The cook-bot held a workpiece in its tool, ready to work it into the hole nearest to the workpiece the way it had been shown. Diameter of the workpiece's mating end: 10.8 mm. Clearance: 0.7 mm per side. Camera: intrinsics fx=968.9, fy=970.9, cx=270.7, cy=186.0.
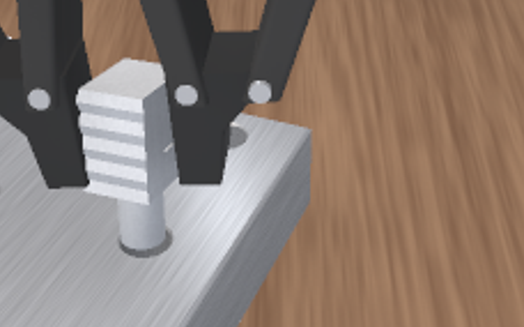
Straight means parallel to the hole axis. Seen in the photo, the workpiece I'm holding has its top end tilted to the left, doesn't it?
No
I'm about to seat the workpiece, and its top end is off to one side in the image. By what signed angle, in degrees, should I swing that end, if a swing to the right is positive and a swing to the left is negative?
-2°
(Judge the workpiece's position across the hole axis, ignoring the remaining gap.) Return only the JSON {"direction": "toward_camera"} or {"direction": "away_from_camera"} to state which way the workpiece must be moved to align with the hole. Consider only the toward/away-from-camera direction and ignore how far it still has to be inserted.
{"direction": "away_from_camera"}
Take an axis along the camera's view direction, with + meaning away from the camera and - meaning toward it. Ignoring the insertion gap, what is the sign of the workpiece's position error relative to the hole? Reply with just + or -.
-
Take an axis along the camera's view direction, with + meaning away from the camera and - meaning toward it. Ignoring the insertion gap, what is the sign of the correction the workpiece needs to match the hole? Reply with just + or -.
+
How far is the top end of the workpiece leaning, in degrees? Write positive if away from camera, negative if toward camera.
+10°
